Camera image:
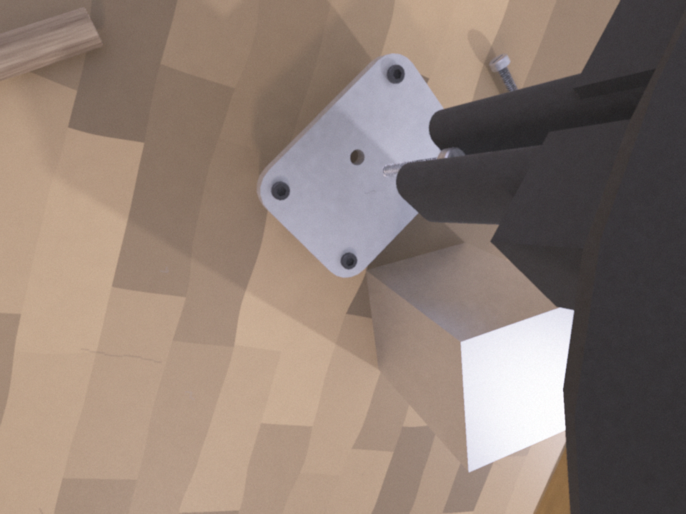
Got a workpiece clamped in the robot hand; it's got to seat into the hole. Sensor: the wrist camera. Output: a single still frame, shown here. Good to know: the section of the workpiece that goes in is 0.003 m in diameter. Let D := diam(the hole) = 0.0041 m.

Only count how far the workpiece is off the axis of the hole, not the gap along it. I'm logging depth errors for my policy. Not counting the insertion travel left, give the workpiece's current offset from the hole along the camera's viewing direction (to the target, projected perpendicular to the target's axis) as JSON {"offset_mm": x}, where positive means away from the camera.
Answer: {"offset_mm": 0.8}
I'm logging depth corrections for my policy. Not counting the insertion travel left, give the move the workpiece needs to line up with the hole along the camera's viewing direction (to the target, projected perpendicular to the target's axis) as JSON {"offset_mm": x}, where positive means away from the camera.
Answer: {"offset_mm": -0.8}
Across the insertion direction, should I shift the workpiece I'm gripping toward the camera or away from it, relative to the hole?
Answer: I should shift it toward the camera.
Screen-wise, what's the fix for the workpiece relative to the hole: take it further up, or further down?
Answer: Take it further up on the screen.
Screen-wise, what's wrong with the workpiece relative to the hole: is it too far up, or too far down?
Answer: It's too far down on the screen.
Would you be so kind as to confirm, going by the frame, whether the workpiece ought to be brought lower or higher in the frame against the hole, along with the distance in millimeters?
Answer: Higher, 1.2 mm
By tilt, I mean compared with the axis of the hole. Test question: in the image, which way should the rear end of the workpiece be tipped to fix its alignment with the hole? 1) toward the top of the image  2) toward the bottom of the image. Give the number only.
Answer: 2
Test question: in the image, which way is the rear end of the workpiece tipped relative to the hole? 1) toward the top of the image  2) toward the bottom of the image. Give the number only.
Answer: 1
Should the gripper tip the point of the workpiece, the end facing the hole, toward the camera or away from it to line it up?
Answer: Away from it
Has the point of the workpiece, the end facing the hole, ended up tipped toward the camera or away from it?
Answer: Toward the camera
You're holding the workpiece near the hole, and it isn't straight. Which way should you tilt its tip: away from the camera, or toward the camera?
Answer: away
